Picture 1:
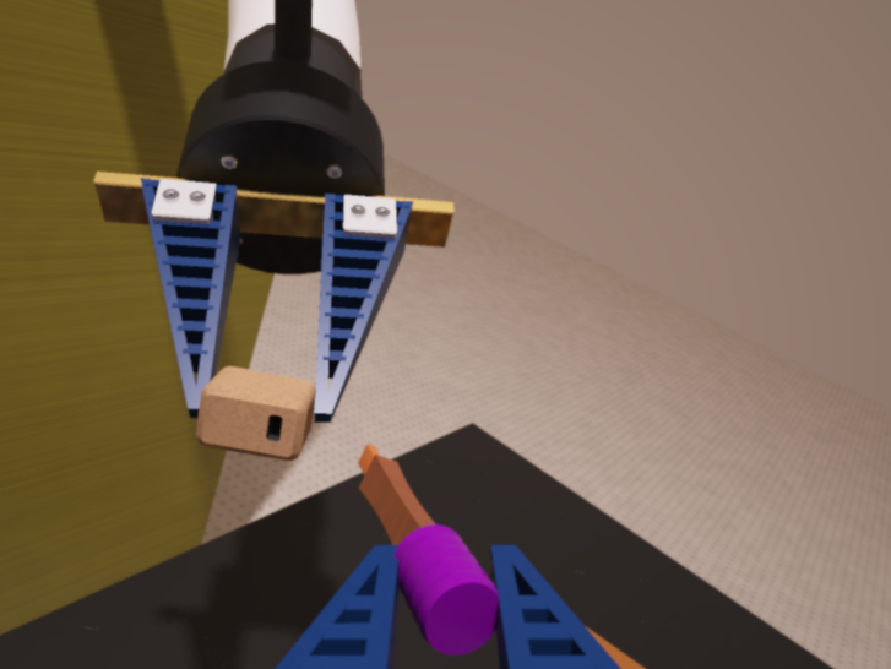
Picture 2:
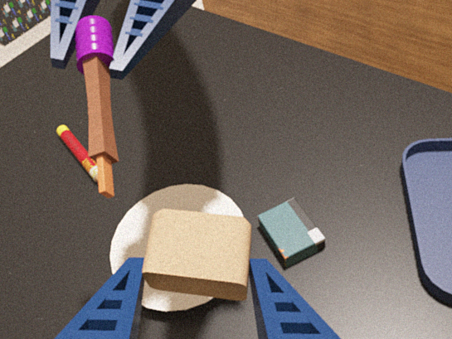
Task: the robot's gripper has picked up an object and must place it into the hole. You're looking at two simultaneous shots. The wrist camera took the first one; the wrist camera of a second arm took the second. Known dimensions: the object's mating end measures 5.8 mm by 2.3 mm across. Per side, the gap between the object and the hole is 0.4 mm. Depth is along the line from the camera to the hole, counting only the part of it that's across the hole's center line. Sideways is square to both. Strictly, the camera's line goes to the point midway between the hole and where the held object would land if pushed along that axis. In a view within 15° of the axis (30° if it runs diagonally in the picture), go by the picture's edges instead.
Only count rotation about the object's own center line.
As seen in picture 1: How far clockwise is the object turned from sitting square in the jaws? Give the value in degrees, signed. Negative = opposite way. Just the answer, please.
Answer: 28

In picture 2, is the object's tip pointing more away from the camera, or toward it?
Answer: toward

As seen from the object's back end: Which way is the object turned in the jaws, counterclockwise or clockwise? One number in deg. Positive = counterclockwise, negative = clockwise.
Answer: -28
